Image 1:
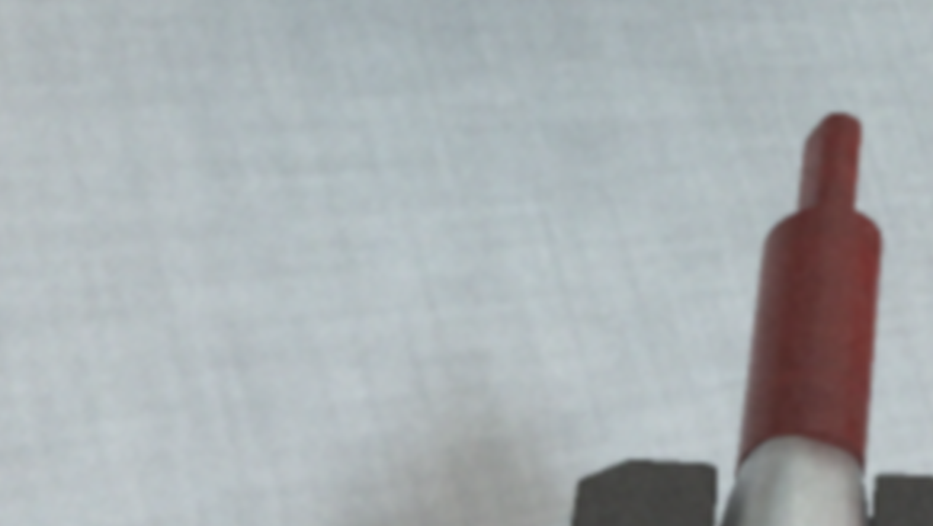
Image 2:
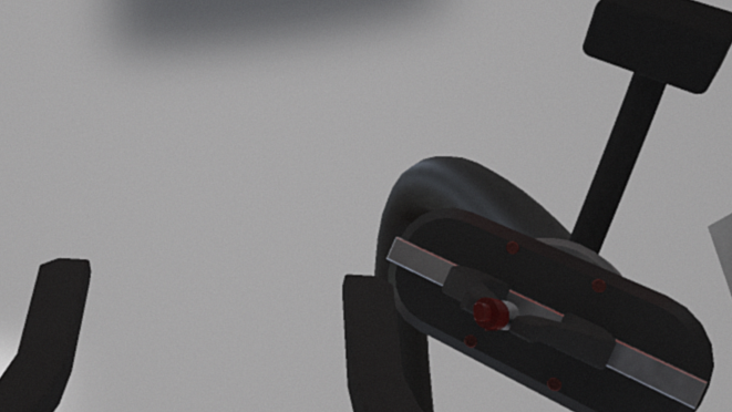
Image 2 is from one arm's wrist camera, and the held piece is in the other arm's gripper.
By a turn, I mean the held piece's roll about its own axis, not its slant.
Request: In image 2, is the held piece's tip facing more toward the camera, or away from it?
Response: toward
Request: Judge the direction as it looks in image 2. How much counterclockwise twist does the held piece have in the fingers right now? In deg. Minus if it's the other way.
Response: +26
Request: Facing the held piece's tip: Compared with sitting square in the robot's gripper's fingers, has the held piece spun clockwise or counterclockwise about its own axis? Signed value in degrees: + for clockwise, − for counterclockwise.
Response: -26
